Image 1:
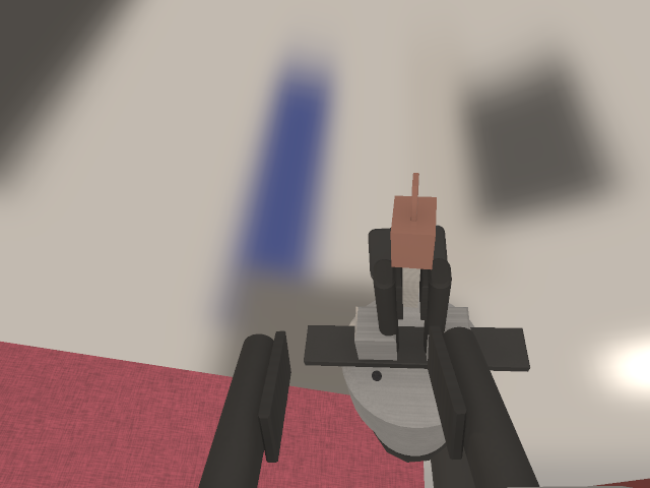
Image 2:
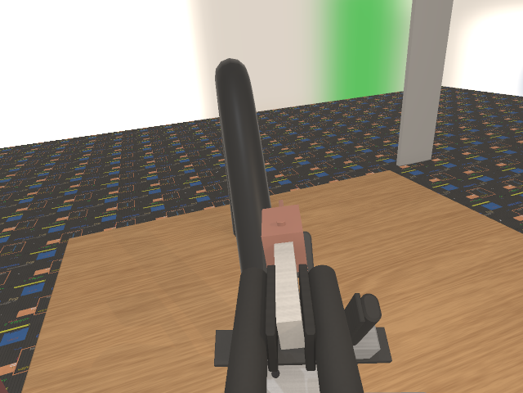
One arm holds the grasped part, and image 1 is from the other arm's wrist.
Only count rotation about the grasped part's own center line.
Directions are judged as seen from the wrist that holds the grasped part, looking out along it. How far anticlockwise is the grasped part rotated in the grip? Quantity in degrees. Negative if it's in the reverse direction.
4.9

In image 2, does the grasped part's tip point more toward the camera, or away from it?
Away
